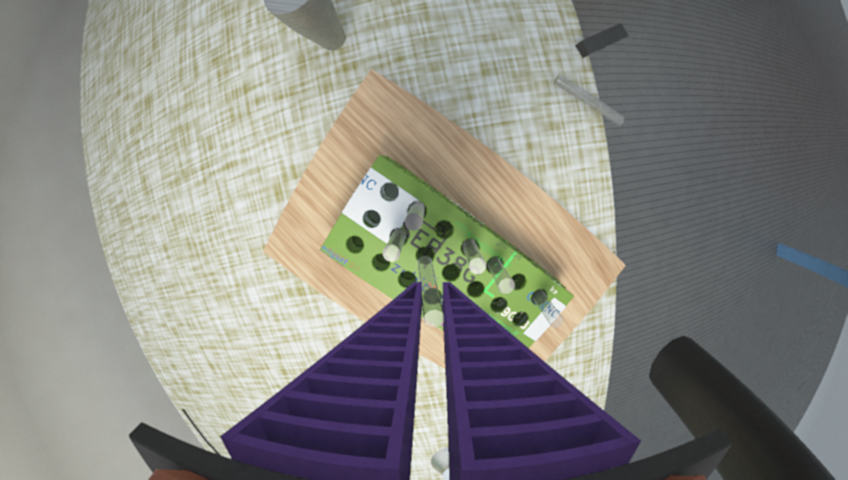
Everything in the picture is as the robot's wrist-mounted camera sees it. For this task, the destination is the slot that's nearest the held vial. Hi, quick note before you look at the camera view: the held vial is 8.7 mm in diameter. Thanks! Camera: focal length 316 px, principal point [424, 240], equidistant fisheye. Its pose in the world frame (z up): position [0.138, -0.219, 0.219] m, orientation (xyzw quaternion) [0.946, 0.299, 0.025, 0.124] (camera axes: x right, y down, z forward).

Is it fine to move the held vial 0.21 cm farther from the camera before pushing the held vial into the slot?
Not yet. That move goes the wrong way. Tilt the held vial's tail end 5.5 degrees left and 4.5 degrees closer to the camera, pivoting on its tip. Move the held vial 0.21 cm closer to the camera. Then slide it straight in.
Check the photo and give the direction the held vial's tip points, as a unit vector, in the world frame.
[-0.12, 0.02, -0.99]
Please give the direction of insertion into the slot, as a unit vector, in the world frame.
[0.00, 0.00, -1.00]
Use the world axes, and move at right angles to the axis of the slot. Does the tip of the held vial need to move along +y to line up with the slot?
yes
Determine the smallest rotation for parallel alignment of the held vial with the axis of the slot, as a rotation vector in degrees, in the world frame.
[-1, -7, 0]
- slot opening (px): [425, 255]
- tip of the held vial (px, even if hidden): [424, 262]
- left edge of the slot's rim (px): [415, 254]
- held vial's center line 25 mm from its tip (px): [427, 281]
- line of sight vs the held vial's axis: 23.6 degrees
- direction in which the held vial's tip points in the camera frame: [-0.06, -0.33, 0.94]
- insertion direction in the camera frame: [0.03, -0.25, 0.97]
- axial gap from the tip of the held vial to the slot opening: 0.65 cm
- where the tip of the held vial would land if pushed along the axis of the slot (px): [425, 258]
